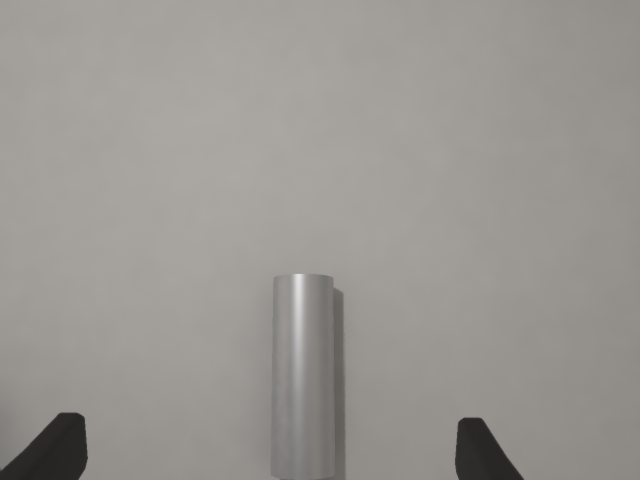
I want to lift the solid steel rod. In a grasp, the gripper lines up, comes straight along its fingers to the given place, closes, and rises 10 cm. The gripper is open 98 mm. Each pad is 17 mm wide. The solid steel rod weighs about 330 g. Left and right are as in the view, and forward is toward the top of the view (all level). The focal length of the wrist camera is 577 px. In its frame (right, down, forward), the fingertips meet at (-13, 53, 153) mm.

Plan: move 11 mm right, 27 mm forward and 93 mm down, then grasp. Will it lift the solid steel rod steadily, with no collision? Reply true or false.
true
